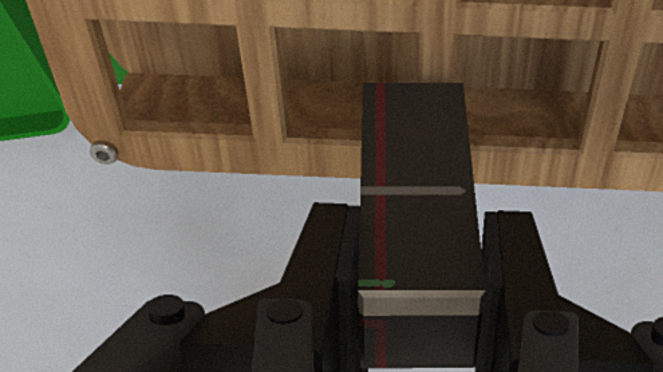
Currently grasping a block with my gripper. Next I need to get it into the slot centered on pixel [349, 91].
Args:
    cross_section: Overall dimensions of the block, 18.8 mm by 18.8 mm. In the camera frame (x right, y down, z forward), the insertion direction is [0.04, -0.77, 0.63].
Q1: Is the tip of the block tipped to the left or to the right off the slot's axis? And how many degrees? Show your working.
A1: Tip at (411, 121)
50 mm back along its center line: (419, 316)
If it were straight, that would be at (399, 327)
The difference has a component of 18.1 px to the right
At about 6.3 px/mm, that's 18.1 / 6.3 = 2.9 mm
Its rear end leans asin(2.9 / 50) = 3° that way, so its tip points to the left
Answer: Left, 3°

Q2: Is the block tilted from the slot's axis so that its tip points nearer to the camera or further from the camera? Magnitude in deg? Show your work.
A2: If it were straight, the block would be seen about 41° from end-on
It's seen about 37° from end-on
Its rear end leans 41 - 37 = 4° nearer to the camera, so its tip points further from the camera
Answer: Further, 4°

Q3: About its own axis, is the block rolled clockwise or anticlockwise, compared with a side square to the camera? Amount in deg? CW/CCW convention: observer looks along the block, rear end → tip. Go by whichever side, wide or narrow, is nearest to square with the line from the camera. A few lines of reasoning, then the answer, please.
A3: Across its tip, its midline runs from (367, 121) to (456, 121)
Square to the camera, that would run from (367, 122) to (456, 119)
So it's rolled about 3° clockwise
Answer: Clockwise, 3°

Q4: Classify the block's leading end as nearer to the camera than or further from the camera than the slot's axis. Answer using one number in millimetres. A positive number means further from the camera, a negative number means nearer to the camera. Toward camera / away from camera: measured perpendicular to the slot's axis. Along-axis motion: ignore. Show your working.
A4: Tip at (411, 121), slot at (349, 91)
Gap along the axis ≈ 2.4 mm
Pushed straight in, it lands at (412, 113)
Its miss has a component of 14.9 px further from the camera
Scale that way ≈ 4.01 px/mm
Offset = 14.9 / 4.01 = 3.7 mm
Answer: 3.7

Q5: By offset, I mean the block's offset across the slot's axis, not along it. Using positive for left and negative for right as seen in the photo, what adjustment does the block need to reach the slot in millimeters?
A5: +12.7 mm

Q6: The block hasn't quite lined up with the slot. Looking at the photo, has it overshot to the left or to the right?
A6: It has overshot to the right.
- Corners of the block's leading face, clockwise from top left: (367, 83), (458, 84), (453, 155), (368, 155)
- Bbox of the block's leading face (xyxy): [367, 83, 458, 155]
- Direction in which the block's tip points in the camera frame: [-0.02, -0.73, 0.68]
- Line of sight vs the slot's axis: 39°
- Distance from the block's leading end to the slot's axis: 13.2 mm
